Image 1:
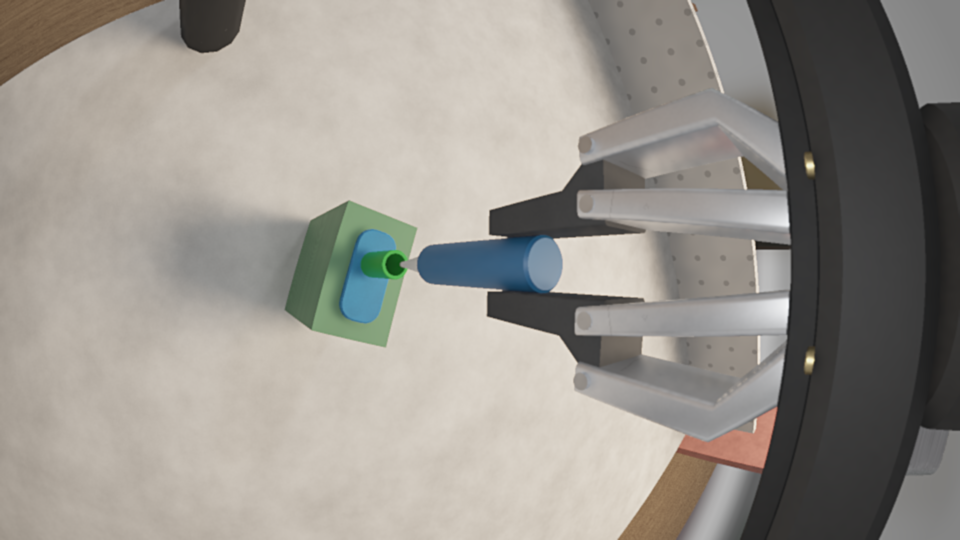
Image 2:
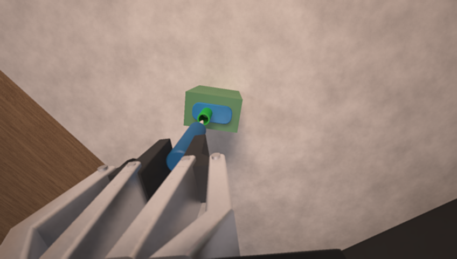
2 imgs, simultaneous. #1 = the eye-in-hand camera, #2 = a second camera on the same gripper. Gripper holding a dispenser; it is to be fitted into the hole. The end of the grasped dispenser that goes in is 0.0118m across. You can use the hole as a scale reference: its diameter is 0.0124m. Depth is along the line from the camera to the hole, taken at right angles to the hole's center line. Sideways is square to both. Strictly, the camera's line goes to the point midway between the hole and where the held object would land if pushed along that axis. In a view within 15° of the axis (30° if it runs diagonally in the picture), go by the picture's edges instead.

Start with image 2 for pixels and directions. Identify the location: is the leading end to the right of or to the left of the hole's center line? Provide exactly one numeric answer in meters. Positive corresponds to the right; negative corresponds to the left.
0.0001
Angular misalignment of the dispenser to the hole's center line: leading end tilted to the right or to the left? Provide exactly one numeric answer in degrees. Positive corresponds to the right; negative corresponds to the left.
0
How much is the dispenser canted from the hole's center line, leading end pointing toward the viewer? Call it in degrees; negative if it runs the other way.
0
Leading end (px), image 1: [402, 264]
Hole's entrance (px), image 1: [395, 264]
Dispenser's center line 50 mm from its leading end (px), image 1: [455, 264]
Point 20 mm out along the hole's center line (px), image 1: [412, 264]
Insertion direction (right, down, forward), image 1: [-0.61, -0.01, 0.79]
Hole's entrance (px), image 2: [203, 119]
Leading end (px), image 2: [202, 121]
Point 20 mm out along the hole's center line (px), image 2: [200, 123]
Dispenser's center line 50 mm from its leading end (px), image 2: [194, 136]
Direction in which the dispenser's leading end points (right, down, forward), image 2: [0.01, -0.32, 0.95]
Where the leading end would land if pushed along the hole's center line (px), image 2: [203, 119]
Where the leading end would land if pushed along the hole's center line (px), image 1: [395, 264]
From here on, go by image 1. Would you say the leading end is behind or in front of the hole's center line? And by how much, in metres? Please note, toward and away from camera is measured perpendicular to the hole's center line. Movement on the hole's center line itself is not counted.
In front, 0.0002 m
